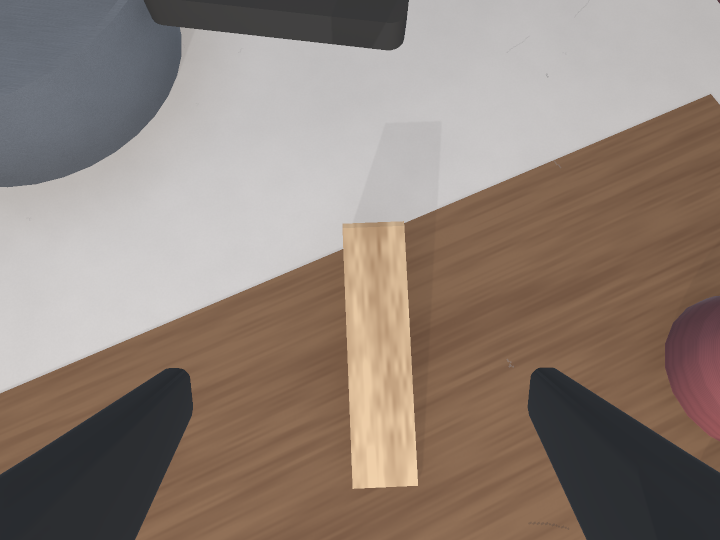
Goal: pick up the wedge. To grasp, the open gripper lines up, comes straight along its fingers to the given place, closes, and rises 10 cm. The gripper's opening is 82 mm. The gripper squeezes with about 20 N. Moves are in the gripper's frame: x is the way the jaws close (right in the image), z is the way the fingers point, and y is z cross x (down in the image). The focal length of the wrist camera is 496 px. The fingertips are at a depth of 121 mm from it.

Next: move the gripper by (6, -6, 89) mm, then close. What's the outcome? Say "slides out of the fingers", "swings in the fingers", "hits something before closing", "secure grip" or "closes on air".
secure grip

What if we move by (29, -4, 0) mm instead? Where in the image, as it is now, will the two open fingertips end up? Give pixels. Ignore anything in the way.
(312, 378) and (652, 378)

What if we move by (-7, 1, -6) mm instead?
(154, 409) and (507, 408)

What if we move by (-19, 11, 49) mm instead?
(185, 348) and (424, 347)
